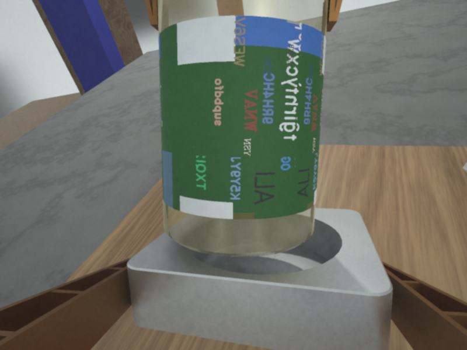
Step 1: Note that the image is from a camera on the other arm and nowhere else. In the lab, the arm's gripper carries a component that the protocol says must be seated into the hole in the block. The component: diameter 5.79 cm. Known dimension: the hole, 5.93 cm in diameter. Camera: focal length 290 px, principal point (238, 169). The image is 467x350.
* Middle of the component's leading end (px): (238, 226)
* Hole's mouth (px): (262, 234)
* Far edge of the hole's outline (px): (259, 211)
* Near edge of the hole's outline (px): (268, 274)
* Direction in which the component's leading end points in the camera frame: [-0.02, 0.99, 0.16]
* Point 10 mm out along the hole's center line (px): (262, 210)
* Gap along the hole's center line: 3 mm
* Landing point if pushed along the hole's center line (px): (239, 234)
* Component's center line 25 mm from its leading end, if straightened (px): (236, 164)

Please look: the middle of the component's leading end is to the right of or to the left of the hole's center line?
Left

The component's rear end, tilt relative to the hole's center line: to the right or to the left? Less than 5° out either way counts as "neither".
neither

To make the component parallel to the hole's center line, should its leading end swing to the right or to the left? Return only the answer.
Right
